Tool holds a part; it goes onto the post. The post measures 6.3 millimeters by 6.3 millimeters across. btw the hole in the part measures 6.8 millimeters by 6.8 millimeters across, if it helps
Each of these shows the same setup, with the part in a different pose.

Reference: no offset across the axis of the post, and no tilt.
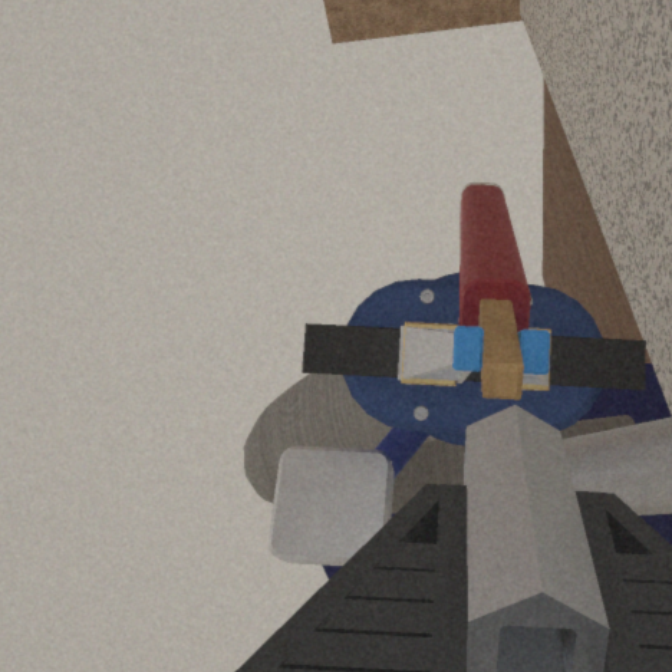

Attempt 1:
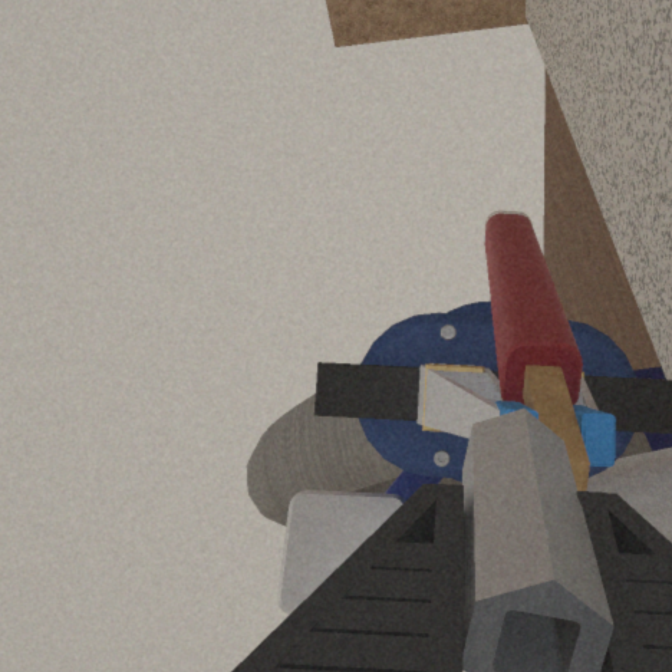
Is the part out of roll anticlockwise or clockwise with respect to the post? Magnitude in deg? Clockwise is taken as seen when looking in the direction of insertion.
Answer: clockwise, 8.2 degrees
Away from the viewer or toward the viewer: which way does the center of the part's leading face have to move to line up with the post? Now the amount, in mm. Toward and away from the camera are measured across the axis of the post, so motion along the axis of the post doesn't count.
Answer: away, 5.9 mm
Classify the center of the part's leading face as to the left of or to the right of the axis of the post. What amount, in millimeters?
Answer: left, 6.4 mm
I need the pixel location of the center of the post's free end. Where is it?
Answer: (565, 483)
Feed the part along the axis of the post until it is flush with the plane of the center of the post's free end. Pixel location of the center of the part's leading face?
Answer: (512, 453)

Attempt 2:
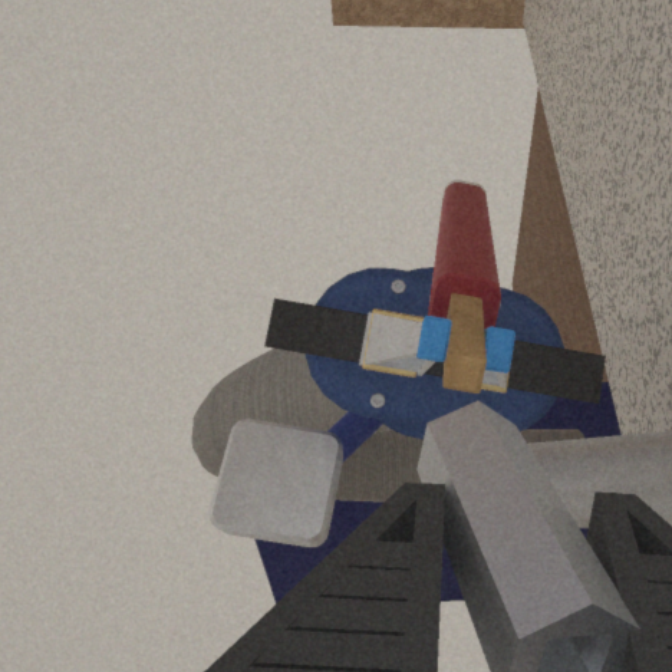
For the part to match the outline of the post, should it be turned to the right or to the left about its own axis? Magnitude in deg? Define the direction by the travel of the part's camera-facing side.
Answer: left, 1.2 degrees
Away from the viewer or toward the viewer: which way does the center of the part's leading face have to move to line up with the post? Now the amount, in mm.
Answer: away, 1.2 mm
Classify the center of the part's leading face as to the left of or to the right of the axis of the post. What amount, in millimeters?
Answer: right, 0.2 mm
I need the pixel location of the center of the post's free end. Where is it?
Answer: (464, 376)
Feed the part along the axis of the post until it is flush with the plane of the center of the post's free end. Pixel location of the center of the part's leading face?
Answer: (465, 369)

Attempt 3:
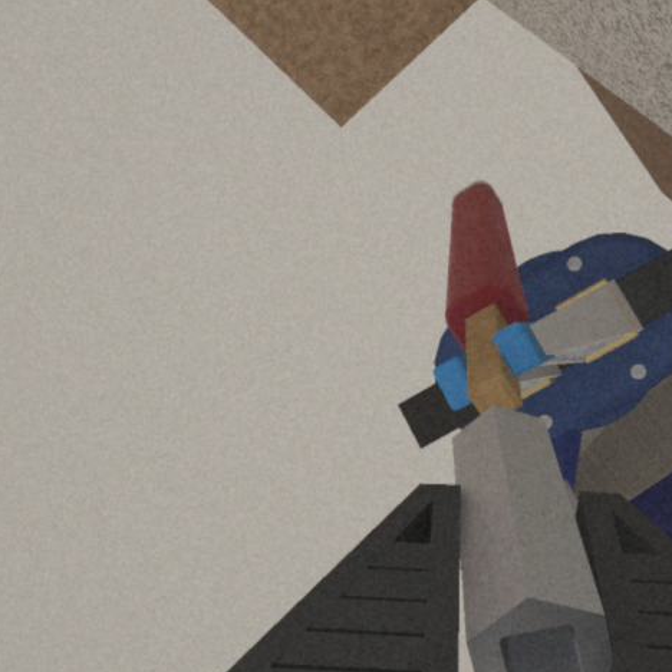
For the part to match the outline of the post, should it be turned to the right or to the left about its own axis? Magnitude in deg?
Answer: left, 20.3 degrees
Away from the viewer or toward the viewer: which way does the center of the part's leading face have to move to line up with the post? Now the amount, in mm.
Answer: toward, 1.1 mm
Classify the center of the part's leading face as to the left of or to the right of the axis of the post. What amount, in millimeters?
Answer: right, 0.5 mm
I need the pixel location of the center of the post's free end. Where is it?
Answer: (495, 401)
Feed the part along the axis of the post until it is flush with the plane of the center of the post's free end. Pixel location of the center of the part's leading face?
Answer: (498, 408)

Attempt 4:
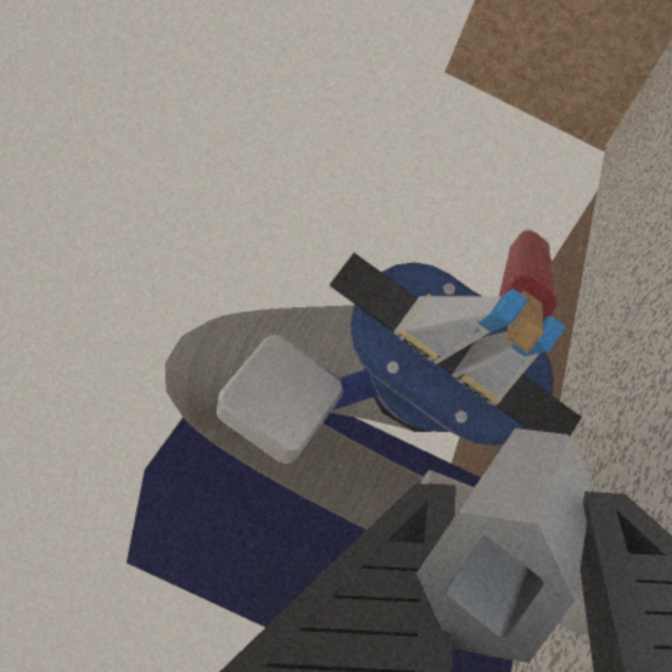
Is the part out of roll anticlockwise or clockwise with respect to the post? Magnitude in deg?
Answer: anticlockwise, 3.3 degrees
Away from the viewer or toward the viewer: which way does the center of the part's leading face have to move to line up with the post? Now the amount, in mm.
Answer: away, 0.3 mm
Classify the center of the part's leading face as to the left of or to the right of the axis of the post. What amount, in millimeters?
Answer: right, 2.9 mm
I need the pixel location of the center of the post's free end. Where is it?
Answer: (524, 335)
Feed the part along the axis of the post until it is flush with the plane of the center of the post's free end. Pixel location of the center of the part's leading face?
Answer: (537, 335)

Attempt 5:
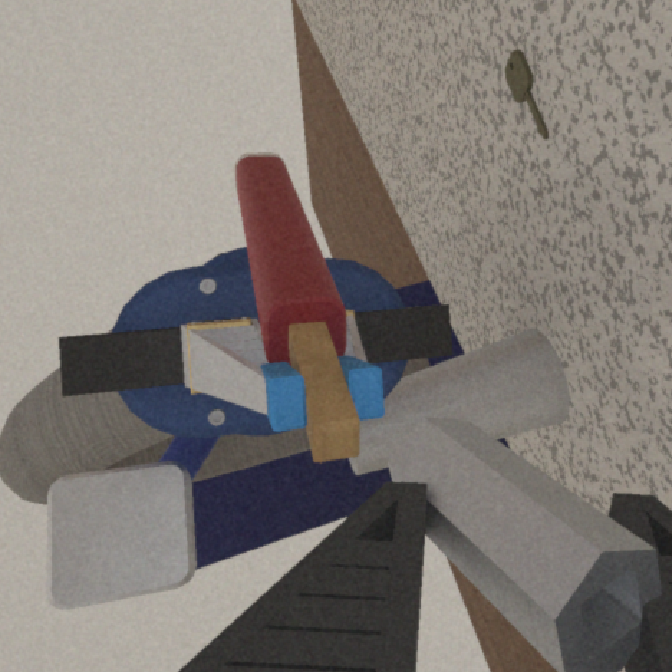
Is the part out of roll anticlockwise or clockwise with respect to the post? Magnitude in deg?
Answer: anticlockwise, 12.1 degrees
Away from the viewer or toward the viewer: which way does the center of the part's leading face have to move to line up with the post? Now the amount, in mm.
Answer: toward, 3.3 mm
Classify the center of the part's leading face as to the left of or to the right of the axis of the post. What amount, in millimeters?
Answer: right, 10.9 mm
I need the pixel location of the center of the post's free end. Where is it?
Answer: (337, 444)
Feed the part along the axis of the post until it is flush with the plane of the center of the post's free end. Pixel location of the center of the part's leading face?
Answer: (419, 431)

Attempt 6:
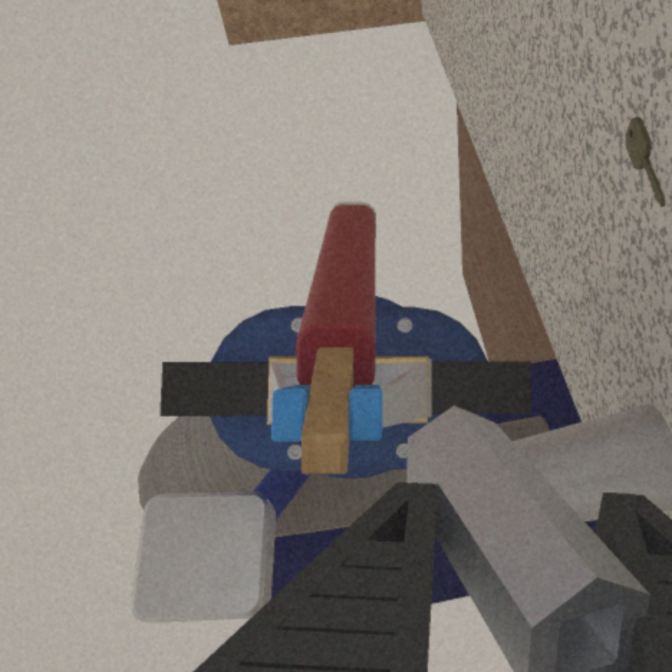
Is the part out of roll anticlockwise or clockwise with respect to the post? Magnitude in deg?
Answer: clockwise, 0.2 degrees
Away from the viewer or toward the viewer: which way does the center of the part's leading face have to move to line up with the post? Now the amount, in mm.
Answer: away, 3.3 mm
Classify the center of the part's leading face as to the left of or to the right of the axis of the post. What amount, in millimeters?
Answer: right, 17.1 mm
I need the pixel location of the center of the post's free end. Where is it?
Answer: (324, 457)
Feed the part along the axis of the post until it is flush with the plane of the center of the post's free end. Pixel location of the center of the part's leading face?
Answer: (446, 431)

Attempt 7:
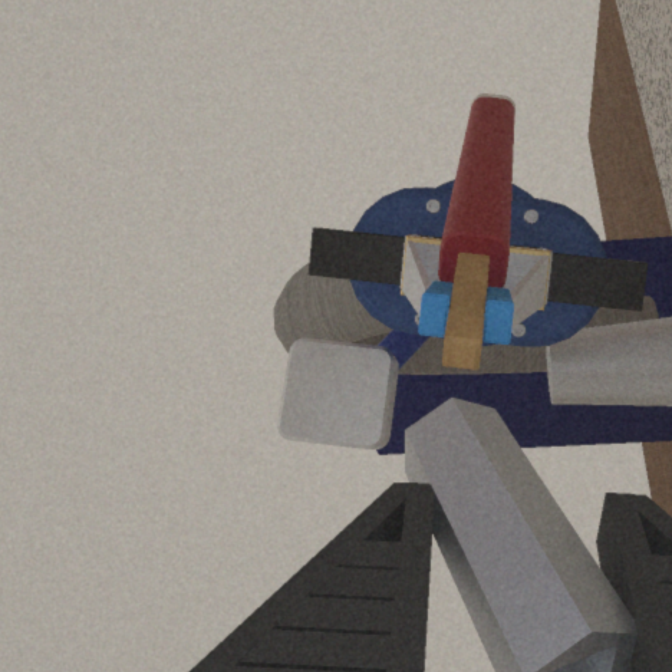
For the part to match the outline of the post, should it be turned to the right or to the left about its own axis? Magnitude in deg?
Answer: right, 2.1 degrees
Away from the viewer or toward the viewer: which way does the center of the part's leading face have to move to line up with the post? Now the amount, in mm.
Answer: away, 5.8 mm
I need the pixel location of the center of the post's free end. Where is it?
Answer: (461, 356)
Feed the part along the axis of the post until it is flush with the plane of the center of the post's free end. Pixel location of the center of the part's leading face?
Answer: (463, 327)
